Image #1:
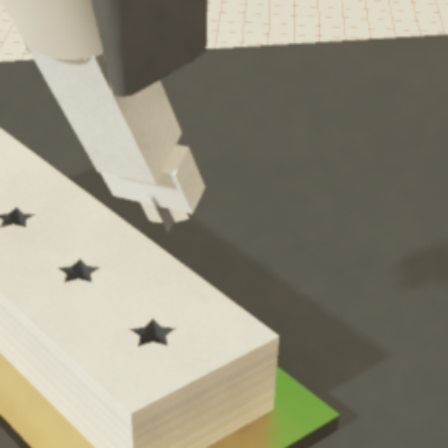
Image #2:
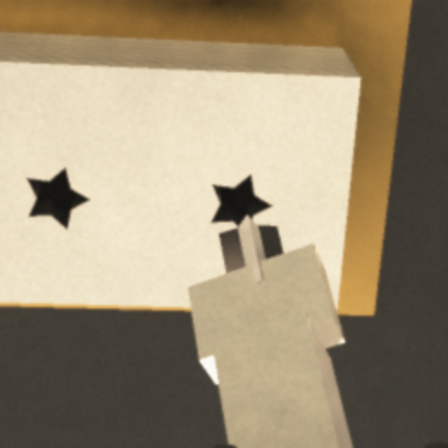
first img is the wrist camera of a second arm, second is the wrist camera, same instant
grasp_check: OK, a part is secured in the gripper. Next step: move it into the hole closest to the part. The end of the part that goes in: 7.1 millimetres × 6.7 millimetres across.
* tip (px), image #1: (170,214)
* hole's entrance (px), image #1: (152,333)
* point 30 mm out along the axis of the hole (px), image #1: (147,194)
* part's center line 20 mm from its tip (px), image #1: (134,141)
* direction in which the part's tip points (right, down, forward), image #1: [0.22, 0.38, 0.90]
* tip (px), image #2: (248,235)
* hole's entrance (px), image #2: (239,204)
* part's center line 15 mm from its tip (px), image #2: (269,335)
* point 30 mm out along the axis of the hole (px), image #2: (250,292)
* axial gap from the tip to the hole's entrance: 24.2 mm
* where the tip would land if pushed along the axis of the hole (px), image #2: (239,171)
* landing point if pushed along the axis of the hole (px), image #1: (172,323)
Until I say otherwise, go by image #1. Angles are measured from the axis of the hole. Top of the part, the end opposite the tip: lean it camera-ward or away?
Away
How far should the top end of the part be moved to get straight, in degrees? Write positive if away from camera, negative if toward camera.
+22.1°
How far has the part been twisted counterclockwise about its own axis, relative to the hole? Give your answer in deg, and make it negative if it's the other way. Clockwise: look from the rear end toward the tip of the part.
24.9
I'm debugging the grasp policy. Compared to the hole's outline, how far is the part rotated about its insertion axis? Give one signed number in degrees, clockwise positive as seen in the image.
-24.9°
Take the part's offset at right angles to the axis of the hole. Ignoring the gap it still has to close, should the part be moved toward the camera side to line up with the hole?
Yes
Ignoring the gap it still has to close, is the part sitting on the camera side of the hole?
No
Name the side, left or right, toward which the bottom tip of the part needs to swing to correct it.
left
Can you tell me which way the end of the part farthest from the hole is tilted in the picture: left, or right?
Left
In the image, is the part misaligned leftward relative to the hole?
No
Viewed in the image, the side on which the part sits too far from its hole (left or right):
Right
